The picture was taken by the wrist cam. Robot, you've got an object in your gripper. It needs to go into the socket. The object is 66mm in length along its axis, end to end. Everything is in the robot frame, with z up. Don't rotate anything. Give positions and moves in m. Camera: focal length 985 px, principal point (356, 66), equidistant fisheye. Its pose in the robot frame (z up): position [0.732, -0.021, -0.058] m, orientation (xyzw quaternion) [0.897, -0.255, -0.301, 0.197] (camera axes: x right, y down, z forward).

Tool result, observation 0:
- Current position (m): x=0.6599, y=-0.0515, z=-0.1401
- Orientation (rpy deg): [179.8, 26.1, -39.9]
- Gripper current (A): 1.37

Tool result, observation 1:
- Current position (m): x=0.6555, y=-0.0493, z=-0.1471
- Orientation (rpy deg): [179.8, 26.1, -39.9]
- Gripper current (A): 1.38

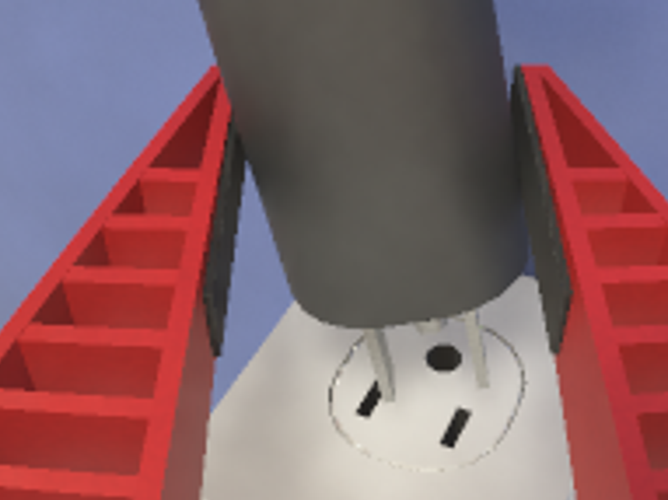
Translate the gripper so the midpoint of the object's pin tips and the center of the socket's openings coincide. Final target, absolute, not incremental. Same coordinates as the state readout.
x=0.6516, y=-0.0540, z=-0.1458
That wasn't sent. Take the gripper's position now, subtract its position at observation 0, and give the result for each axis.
x=-0.0044, y=0.0022, z=-0.0070
